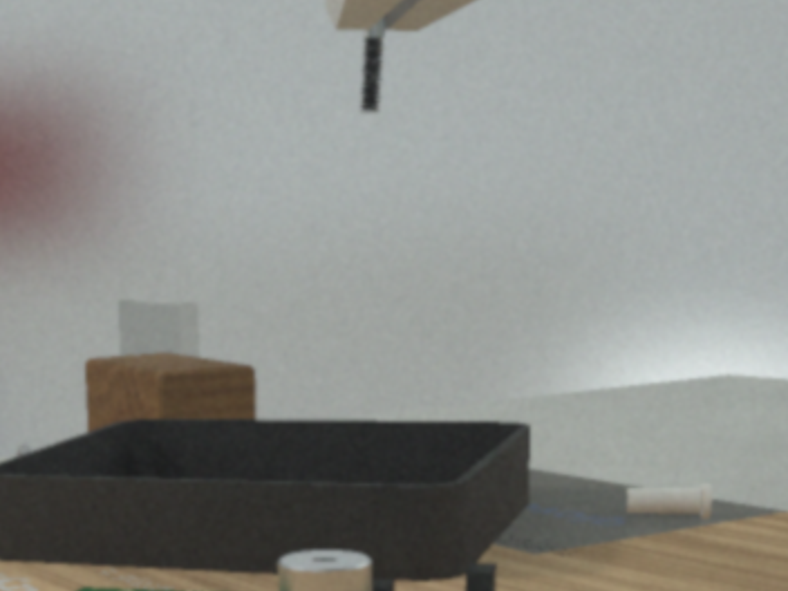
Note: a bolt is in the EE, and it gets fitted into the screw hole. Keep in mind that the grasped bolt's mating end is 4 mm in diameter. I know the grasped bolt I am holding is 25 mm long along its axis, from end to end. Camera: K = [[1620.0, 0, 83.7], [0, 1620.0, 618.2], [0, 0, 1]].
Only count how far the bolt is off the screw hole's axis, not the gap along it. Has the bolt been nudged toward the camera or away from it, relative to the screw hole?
Away from it
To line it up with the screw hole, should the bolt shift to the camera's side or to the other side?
the camera's side
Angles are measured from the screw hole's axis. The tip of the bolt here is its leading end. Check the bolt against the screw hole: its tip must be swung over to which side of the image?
Right
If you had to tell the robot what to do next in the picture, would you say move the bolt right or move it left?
I'd say move it left.
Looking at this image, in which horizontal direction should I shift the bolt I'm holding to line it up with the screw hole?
To the left.
